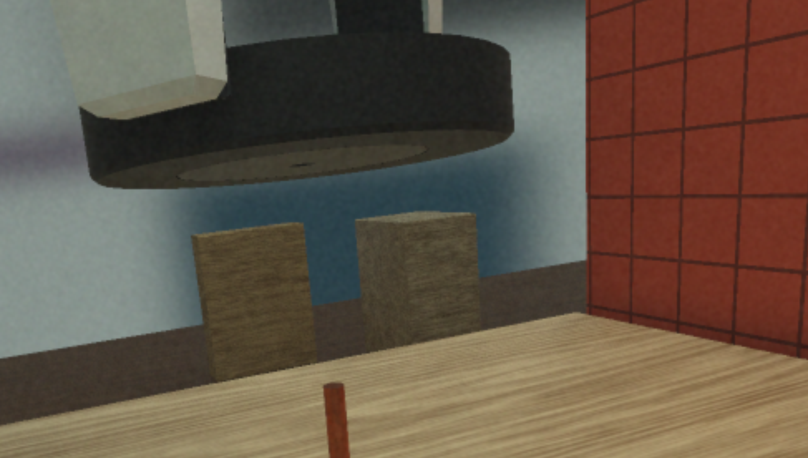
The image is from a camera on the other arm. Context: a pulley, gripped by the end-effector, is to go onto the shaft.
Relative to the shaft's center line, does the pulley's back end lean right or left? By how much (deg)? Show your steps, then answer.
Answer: Leading end at (302, 164)
10 mm back along its center line: (294, 89)
If it were straight, that would be at (295, 87)
The difference has a component of 1.4 px left
At about 7.44 px/mm, that's 1.4 / 7.44 = 0.2 mm
Its back end leans asin(0.2 / 10) = 1° that way, so its leading end points right
Answer: Left, 1°
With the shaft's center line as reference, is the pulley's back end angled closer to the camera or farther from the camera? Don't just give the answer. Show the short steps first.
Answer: If it were straight, the pulley would be seen about 91° from end-on
It's seen about 95° from end-on
Its back end leans 95 - 91 = 4° farther from the camera, so its leading end points closer to the camera
Answer: Farther
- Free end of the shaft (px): (333, 385)
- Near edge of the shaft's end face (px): (333, 388)
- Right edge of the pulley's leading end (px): (507, 142)
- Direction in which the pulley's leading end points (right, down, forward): [0.11, 0.98, 0.17]
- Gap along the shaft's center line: 31.8 mm
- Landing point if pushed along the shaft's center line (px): (322, 386)
